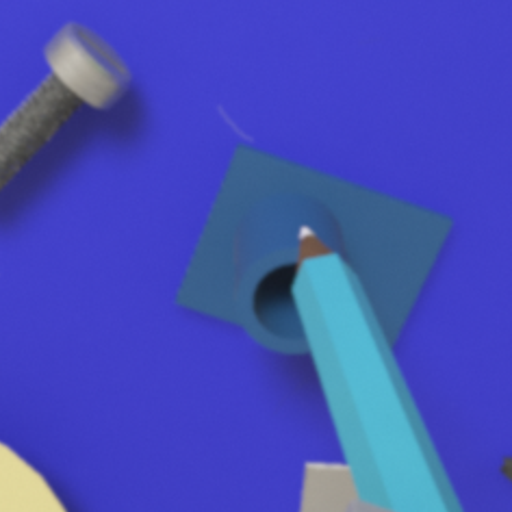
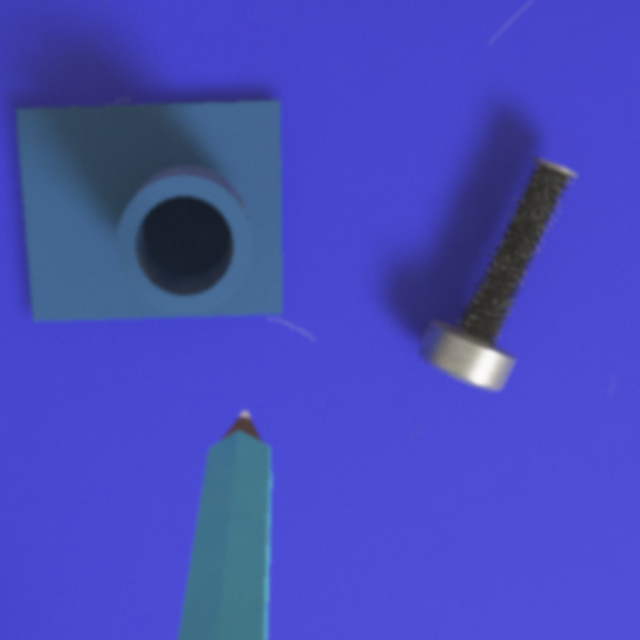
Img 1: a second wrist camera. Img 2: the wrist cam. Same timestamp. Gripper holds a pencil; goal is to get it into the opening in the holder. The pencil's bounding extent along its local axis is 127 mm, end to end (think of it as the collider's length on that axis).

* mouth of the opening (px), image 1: (295, 301)
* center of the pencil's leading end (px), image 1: (304, 230)
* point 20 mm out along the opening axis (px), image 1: (301, 349)
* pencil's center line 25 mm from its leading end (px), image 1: (325, 285)
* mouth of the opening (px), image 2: (184, 246)
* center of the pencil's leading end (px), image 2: (244, 414)
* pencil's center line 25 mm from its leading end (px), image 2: (239, 466)
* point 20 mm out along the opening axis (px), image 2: (181, 261)
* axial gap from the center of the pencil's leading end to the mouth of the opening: 24 mm
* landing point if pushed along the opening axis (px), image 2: (241, 382)
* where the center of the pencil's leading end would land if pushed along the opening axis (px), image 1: (296, 180)

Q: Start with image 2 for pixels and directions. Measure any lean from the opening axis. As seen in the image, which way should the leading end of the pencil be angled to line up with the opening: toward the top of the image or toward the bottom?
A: bottom

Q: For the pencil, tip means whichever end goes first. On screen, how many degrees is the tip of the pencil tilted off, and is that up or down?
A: 4°, up

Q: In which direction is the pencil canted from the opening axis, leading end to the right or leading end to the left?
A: right

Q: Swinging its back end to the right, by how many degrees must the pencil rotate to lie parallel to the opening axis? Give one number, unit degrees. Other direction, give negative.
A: 3

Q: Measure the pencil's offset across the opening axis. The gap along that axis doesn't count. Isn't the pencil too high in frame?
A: No

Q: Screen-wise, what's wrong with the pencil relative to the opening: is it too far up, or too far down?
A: It's too far down on the screen.

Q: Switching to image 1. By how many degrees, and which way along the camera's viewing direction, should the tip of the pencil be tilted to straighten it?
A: 2° toward the camera

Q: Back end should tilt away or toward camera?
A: away

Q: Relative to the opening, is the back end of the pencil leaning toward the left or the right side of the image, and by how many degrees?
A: Toward the right side, 5 degrees

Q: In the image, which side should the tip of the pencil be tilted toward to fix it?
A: Right
